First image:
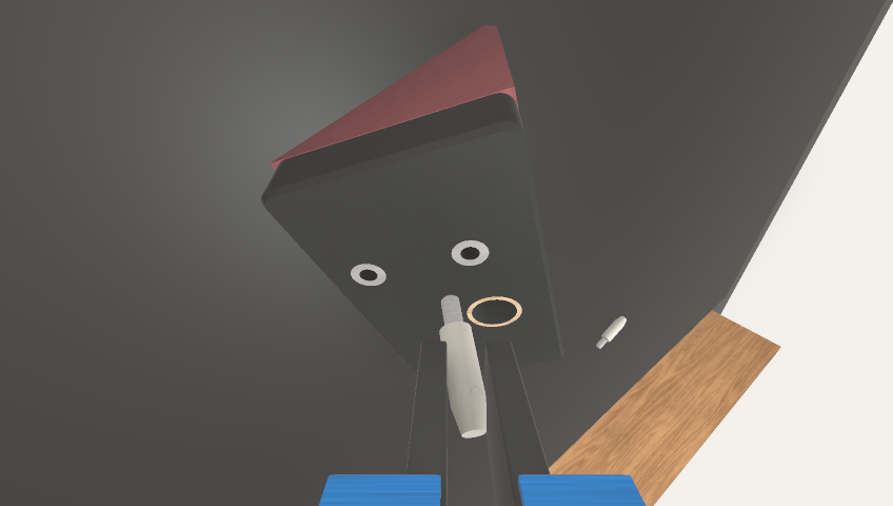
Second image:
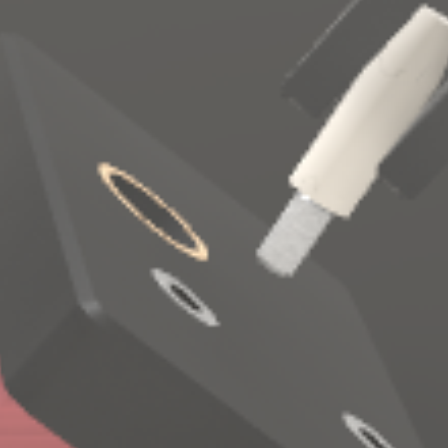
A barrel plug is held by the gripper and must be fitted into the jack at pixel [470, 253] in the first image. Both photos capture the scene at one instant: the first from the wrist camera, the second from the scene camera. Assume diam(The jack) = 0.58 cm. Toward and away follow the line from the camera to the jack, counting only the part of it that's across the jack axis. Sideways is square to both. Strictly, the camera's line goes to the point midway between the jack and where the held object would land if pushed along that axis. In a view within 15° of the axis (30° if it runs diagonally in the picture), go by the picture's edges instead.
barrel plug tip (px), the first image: (449, 298)
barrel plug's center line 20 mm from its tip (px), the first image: (460, 359)
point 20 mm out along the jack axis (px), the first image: (473, 310)
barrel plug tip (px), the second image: (271, 267)
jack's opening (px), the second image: (185, 297)
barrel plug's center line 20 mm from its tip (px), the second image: (358, 139)
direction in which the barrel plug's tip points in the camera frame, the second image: [-0.48, 0.79, 0.37]
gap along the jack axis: 8 mm
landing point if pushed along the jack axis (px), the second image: (229, 314)
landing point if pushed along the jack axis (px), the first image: (449, 277)
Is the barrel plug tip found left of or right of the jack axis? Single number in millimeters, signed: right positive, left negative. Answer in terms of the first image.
-7
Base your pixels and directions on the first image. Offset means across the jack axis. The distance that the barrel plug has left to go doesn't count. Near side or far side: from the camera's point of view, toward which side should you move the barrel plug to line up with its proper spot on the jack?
Near side
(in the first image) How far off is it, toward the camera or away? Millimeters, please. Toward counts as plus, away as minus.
-11 mm
